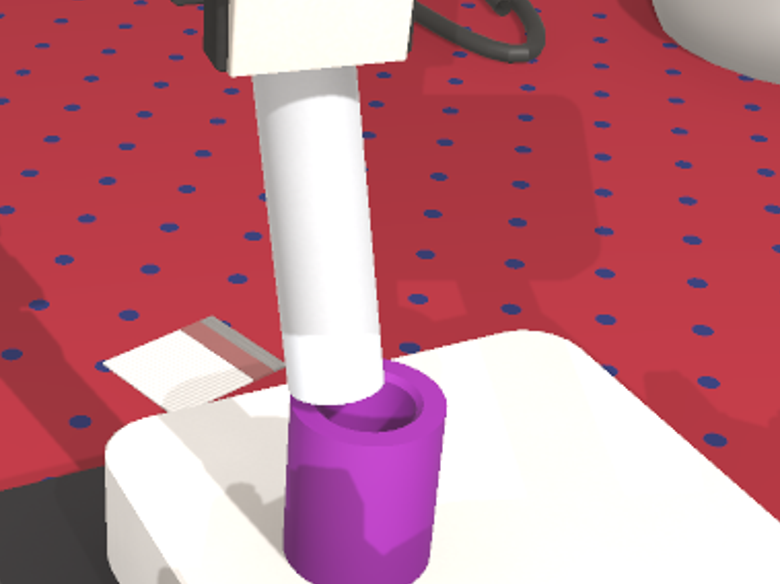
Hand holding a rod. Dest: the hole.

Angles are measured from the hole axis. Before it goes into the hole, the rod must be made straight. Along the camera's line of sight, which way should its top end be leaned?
Toward the camera
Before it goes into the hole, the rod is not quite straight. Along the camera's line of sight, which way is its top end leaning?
Away from the camera
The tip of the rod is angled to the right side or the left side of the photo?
It is angled to the right side.
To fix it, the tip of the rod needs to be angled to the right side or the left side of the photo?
It needs to be angled to the left side.
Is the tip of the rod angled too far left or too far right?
Too far right
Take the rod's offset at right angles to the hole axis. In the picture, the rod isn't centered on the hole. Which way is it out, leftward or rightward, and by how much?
Leftward, 5.1 mm
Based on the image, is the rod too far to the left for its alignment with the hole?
Yes
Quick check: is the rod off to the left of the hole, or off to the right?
It's off to the left.
